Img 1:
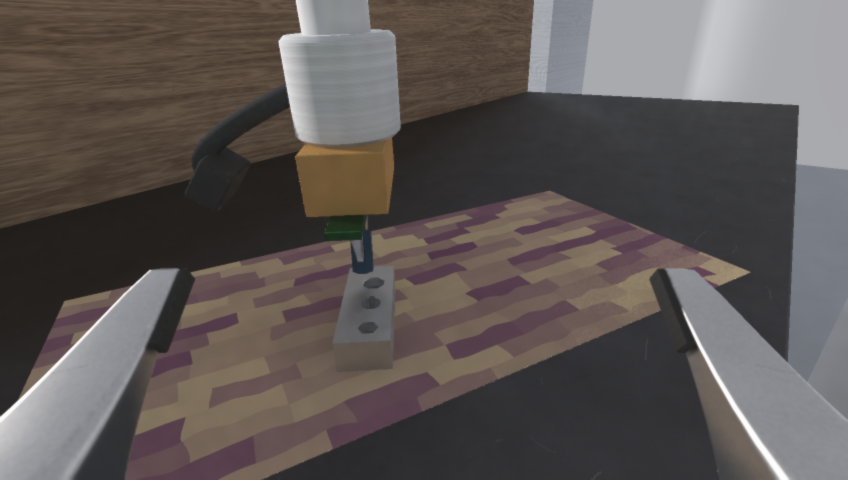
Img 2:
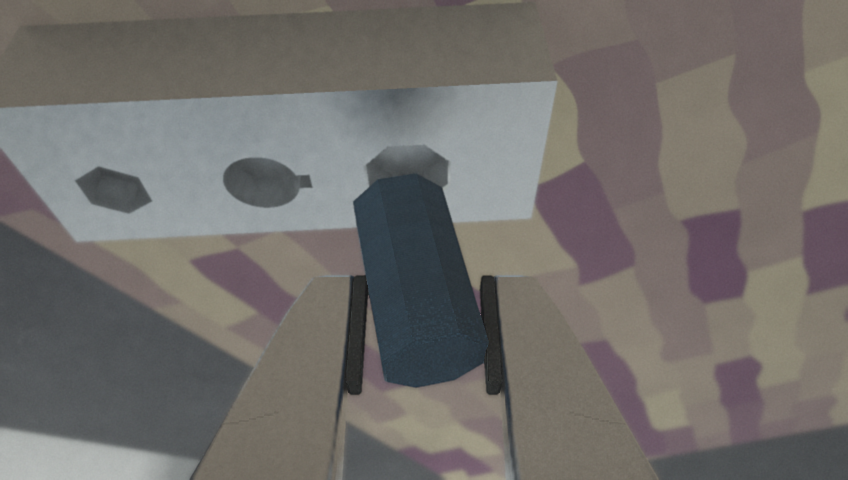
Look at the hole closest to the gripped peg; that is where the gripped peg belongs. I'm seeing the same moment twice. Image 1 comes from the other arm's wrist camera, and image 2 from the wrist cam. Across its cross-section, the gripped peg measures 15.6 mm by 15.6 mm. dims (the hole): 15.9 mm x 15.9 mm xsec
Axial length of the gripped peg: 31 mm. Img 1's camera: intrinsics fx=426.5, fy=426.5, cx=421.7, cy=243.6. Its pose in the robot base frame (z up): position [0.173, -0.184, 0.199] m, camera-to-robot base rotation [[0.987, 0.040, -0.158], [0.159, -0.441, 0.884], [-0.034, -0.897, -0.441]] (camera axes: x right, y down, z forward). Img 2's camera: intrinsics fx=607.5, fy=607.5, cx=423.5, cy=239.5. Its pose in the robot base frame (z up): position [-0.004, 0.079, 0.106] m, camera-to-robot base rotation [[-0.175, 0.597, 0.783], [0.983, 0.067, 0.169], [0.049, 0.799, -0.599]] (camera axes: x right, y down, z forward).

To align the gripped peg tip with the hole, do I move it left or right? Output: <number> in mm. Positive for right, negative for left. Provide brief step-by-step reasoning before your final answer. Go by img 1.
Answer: Tip at (363, 270), hole at (373, 282)
Gap along the axis ≈ 12.8 mm
Pushed straight in, it lands at (364, 284)
Its miss has a component of 8.8 px left
Scale that way ≈ 1.28 px/mm
Offset = 8.8 / 1.28 = 6.9 mm
Final answer: +6.9
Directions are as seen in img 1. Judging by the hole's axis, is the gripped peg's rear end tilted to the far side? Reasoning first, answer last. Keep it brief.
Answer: If it were straight, the gripped peg would be seen about 61° from end-on
It's seen about 70° from end-on
Its rear end leans 70 - 61 = 9° to the far side, so its tip points to the near side
Final answer: yes
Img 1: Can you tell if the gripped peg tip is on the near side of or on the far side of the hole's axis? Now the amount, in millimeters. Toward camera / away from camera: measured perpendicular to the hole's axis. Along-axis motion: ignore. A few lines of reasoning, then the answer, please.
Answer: Img 1: tip at (363, 270), hole at (373, 282)
Img 2: tip at (398, 204), hole at (408, 176)
Let g be the gap along the axis, d the offset away from img 1's camera, and s the offset to the right in img 1
s ≈ -6.9 mm
In img 1 it looks 10.4 mm out along the axis: 0.86 g + 0.51 d + 0.01 s = 10.4
In img 2 it looks -1.9 mm across the axis (right is positive): 0.99 d + 0.14 s = -1.9
Solving: g = 12.7 mm, d = -0.9 mm
Final answer: 0.9 mm to the near side
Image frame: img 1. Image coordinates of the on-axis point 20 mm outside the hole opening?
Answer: (371, 260)
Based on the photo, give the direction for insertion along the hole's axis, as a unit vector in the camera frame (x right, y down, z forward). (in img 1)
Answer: [0.03, 0.90, 0.44]
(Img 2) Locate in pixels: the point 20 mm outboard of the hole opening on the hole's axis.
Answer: (411, 259)
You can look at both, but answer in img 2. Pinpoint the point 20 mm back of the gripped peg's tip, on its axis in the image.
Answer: (421, 300)
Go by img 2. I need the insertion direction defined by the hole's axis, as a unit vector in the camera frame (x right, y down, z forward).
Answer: [-0.05, -0.80, 0.60]
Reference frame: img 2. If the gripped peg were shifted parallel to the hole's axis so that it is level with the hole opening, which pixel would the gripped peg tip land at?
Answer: (396, 152)
